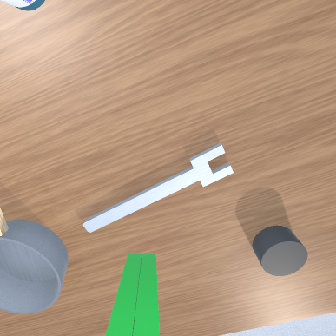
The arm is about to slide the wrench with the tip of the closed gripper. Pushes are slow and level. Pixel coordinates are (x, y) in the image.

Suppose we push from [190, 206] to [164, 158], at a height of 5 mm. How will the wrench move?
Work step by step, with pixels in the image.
In the image, it goes mostly up.
The center of mass is at [157, 192].
The push's line passes right of the center of mass.
Pushing up, right of the center of mass, turns it counterclockwise.
Answer: It slides, and turns counterclockwise by about 25° (seen from above).
